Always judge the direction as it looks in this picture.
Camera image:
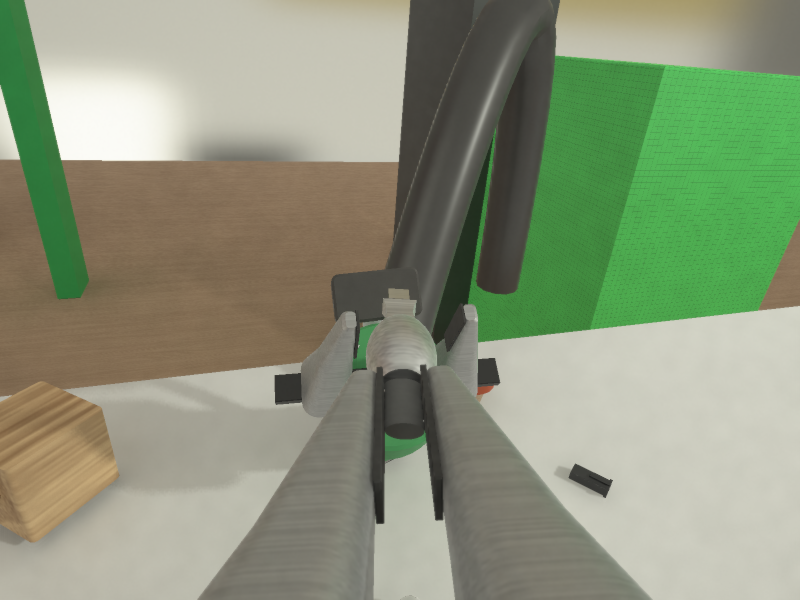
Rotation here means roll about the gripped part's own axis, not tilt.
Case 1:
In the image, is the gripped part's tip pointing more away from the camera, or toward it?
away
